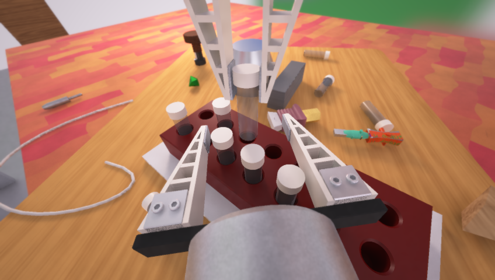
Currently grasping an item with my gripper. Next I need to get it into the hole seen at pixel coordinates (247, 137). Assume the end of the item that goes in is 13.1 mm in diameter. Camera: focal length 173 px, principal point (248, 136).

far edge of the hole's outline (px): (247, 131)
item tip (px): (248, 135)

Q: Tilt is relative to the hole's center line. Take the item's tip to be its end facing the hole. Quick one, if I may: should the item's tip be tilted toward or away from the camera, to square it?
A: Away

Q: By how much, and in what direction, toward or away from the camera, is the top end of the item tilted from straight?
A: 6° away from the camera
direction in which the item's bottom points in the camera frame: [0.02, 0.76, 0.65]

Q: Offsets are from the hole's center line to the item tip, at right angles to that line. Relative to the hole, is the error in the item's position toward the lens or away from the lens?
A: Toward the lens

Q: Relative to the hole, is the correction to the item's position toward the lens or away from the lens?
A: Away from the lens
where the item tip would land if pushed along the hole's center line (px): (249, 156)
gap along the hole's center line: 25.4 mm
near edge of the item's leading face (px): (248, 140)
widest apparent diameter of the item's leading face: 16 px
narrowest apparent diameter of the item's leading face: 11 px

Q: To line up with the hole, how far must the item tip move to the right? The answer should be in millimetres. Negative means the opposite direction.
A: -0.9

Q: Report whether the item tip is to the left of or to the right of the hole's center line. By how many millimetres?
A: right, 0.9 mm
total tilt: 6°
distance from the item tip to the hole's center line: 22.2 mm
